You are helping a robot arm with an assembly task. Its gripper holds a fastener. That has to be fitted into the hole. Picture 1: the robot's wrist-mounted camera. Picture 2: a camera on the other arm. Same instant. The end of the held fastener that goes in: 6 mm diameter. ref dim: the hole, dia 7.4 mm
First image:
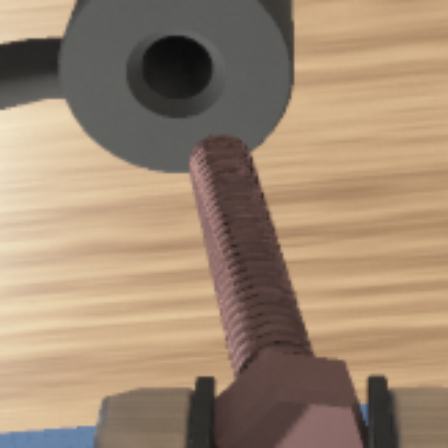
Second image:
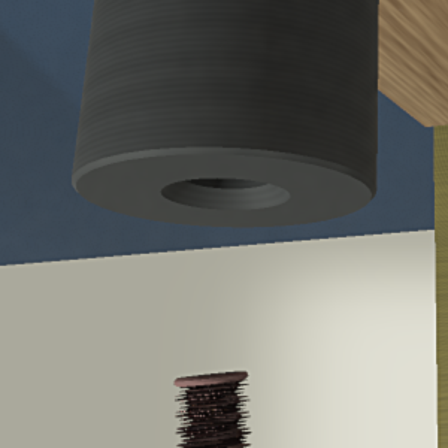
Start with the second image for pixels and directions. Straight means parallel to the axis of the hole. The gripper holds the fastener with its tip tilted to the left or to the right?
The tip is tilted to the left.

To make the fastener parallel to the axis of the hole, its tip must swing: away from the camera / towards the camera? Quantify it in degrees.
7.8 degrees away

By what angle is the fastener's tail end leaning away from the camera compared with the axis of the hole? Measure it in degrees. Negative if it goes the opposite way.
7.8

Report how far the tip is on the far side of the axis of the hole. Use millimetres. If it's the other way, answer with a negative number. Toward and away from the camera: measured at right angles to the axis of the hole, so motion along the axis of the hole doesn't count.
5

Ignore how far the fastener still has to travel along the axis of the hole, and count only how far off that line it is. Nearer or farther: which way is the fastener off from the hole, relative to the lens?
Farther

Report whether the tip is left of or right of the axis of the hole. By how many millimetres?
0 mm
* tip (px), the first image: [219, 161]
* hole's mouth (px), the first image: [176, 74]
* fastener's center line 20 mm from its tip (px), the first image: [252, 283]
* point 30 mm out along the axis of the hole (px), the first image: [146, 249]
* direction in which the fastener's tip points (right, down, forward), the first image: [-0.16, -0.33, 0.93]
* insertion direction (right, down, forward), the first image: [0.01, -0.39, 0.92]
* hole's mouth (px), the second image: [225, 194]
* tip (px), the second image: [211, 374]
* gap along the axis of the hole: 13 mm
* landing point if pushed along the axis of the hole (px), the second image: [222, 210]
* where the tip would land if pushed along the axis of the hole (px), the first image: [225, 95]

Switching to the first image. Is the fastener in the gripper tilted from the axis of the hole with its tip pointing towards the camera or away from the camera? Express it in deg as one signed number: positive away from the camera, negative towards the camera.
4.4

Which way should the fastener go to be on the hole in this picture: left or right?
left
